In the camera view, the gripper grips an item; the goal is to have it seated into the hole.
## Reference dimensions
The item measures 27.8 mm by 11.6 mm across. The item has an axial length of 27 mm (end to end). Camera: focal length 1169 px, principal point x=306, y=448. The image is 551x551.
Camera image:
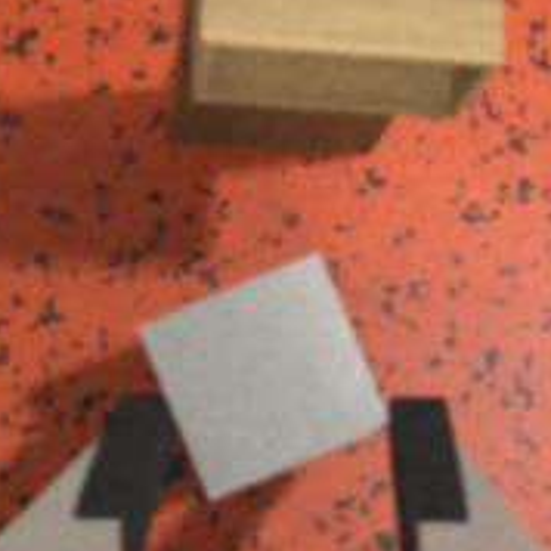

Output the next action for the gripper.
Swing the item's rear end 23 degrees left and 4 degrees closer to the camera, pivoting on its leading end. Roll it 10 degrees clockwise, as seen from its rear end. Move the item 1.4 cm right and 3.1 cm closer to the camera. Then guide it straight in.
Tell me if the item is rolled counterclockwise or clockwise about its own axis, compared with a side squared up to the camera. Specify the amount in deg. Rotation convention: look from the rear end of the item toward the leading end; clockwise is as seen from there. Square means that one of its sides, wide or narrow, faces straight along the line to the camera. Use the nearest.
Counterclockwise, 1 degree
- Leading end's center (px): x=230, y=293
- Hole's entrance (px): x=340, y=83
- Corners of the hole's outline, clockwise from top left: x=212, y=46, x=488, y=67, x=450, y=116, x=202, y=99
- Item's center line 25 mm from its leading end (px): x=296, y=450
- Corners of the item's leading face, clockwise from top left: x=137, y=326, x=318, y=250, x=317, y=263, x=148, y=334
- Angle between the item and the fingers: 66 degrees
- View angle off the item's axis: 82 degrees
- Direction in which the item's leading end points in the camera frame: [-0.39, -0.92, 0.00]
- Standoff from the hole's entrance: 2.0 cm
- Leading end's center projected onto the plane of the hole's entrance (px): x=232, y=163
